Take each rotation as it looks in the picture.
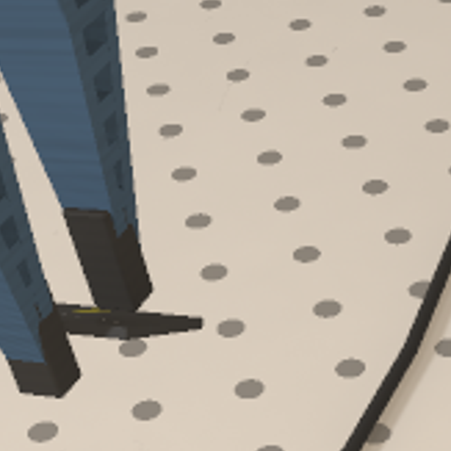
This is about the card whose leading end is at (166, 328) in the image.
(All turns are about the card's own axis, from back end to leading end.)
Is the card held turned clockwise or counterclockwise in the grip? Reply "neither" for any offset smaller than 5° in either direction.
Clockwise
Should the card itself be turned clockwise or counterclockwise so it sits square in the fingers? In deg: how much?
Counterclockwise, 32°
